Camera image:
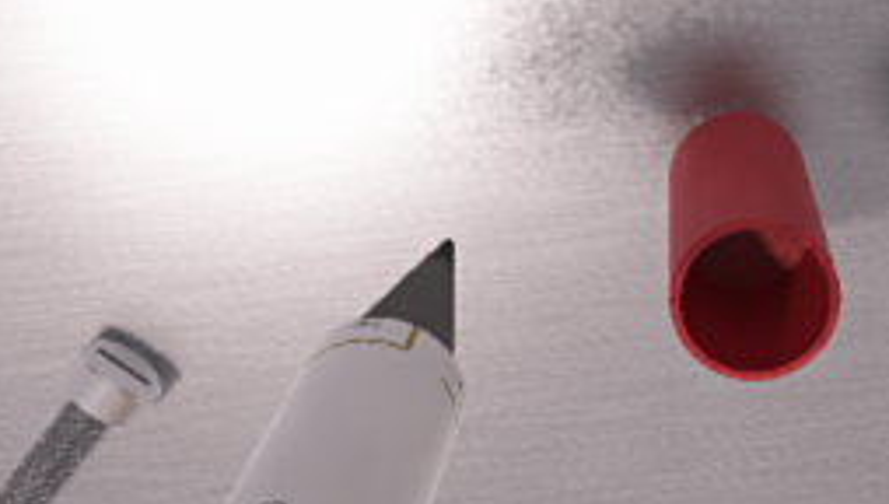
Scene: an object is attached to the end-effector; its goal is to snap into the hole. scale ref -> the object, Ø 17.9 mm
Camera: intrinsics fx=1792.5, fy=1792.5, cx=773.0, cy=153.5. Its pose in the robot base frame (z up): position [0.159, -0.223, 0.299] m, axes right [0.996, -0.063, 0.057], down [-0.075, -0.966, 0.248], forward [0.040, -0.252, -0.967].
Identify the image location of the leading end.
(448, 244)
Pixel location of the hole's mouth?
(755, 301)
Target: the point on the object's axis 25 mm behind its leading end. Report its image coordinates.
(412, 325)
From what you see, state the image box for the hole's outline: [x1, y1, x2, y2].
[679, 228, 831, 373]
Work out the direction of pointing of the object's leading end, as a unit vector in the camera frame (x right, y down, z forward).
[0.00, -0.33, 0.94]
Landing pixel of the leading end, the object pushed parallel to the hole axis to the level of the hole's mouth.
(454, 229)
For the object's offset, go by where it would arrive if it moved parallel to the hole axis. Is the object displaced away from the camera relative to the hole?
No
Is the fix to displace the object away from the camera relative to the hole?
Yes
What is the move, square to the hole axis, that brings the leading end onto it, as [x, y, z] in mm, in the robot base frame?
[39.9, -13.7, 0.0]
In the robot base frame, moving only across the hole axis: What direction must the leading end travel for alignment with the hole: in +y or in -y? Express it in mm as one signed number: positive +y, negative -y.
-14
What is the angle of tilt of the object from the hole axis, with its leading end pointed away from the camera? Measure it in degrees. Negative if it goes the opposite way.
-5
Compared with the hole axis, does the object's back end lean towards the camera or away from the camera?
away
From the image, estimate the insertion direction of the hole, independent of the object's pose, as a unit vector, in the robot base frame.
[0.00, 0.00, -1.00]
